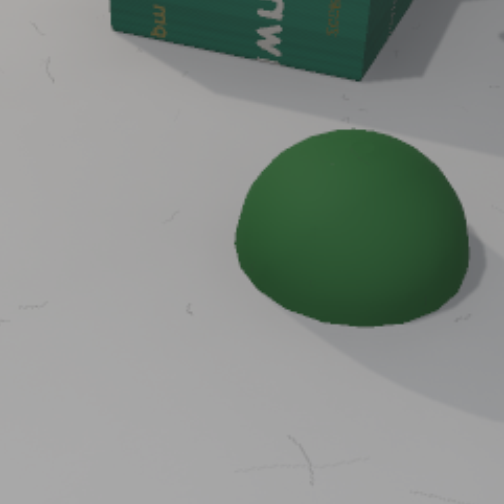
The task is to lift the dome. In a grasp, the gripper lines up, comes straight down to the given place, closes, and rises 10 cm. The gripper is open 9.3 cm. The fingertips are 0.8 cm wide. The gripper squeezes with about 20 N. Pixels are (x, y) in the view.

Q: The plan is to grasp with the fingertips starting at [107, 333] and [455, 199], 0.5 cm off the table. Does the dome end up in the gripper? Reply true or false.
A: true
